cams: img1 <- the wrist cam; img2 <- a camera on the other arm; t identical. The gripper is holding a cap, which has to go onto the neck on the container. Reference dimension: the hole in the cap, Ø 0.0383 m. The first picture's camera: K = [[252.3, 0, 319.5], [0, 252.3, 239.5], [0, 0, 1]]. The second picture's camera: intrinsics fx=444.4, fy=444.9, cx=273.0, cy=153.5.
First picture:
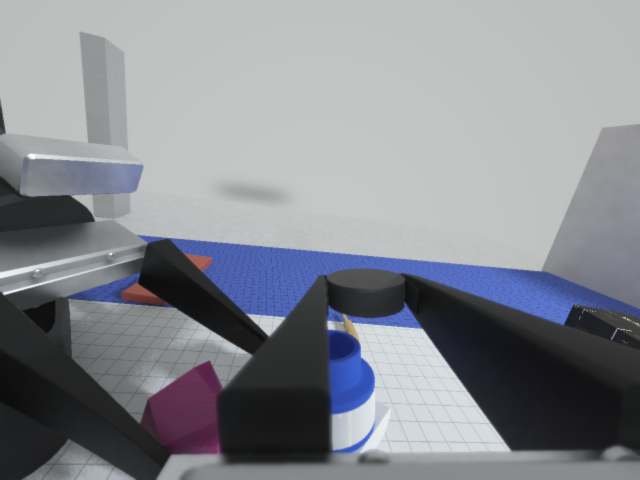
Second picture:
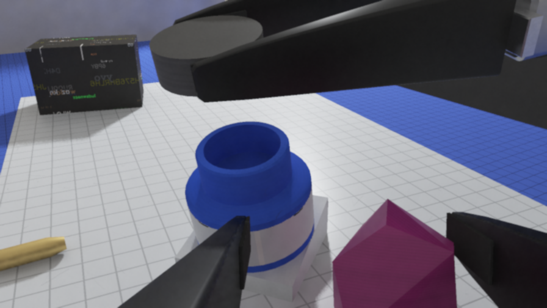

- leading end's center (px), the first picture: [365, 302]
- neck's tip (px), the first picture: [328, 344]
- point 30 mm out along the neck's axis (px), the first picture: [327, 294]
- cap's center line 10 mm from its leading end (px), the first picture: [365, 285]
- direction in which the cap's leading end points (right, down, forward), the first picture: [0.02, 0.99, 0.12]
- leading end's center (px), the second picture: [213, 70]
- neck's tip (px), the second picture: [241, 145]
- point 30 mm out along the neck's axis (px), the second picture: [230, 76]
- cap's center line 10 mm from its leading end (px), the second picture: [208, 47]
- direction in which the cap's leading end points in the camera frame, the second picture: [0.10, 0.81, 0.58]
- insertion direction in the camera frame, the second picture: [0.10, 0.81, 0.58]
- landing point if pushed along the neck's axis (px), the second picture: [222, 121]
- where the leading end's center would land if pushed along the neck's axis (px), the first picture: [365, 341]

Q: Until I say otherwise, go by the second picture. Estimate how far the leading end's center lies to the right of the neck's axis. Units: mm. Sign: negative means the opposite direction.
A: -6.0

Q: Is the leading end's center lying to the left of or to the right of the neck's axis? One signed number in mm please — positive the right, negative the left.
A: -6.0

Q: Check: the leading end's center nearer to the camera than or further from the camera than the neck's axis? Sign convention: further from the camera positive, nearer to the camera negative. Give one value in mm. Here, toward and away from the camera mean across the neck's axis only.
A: 21.1

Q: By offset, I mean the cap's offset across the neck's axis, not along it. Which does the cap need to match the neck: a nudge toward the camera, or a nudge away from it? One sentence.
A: It needs a nudge toward the camera.

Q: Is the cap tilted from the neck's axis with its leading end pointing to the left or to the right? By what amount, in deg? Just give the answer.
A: 0°

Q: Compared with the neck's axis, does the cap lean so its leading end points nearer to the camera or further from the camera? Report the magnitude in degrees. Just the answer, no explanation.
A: 0°

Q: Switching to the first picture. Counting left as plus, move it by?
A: 21.4 mm
